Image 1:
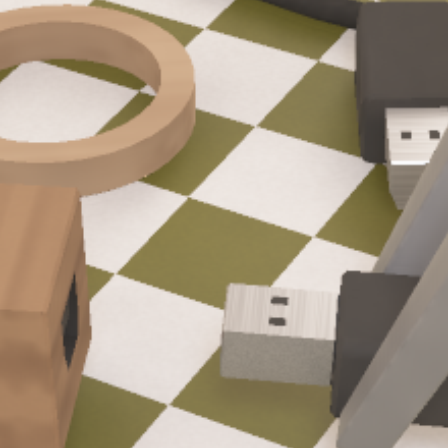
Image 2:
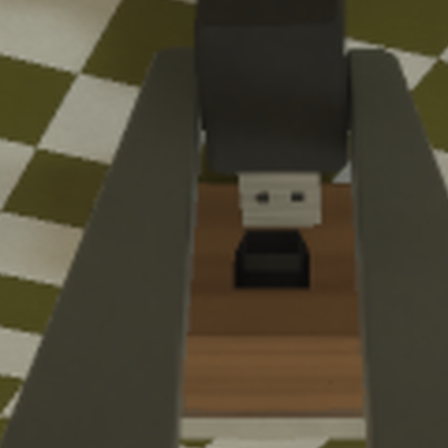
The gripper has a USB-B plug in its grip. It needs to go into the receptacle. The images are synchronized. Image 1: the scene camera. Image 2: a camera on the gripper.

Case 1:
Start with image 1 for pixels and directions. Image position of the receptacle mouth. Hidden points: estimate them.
(70, 325)
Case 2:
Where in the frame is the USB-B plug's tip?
(223, 333)
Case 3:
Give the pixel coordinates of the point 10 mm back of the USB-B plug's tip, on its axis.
(317, 341)
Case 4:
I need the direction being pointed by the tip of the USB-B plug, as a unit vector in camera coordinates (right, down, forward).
[-1.00, -0.09, 0.01]
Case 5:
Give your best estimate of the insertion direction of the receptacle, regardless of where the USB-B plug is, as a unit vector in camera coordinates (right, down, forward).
[-0.99, -0.07, 0.08]
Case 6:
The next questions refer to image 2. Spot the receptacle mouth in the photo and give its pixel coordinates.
(272, 259)
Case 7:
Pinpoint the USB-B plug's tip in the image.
(282, 197)
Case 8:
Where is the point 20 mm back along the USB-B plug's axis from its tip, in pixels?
(274, 86)
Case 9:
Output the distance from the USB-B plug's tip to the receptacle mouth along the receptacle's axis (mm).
16.7
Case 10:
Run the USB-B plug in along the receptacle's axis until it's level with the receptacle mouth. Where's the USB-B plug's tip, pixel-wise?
(283, 267)
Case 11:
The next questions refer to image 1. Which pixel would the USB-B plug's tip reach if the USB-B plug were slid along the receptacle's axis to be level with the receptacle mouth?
(68, 324)
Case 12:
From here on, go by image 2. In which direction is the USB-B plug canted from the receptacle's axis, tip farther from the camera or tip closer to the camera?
closer
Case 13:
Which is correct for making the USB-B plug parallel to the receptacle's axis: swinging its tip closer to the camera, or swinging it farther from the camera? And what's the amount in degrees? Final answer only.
4 degrees farther
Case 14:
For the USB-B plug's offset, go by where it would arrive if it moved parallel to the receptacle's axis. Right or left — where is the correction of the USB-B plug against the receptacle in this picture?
Left
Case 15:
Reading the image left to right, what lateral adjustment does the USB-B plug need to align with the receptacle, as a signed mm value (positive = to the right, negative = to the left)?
-1.2 mm
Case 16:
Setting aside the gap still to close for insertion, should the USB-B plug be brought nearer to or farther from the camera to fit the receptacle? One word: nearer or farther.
farther
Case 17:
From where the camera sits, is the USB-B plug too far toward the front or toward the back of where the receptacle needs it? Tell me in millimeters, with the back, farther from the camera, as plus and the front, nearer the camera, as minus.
-1.2 mm
